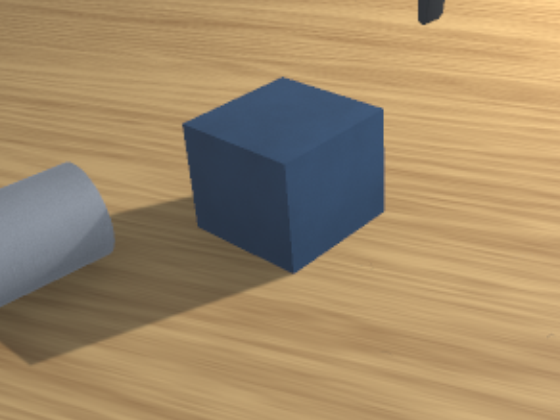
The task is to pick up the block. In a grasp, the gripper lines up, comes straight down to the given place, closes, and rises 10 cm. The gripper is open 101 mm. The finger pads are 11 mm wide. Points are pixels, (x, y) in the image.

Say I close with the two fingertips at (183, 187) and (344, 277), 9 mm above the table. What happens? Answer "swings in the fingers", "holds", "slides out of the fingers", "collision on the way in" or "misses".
holds
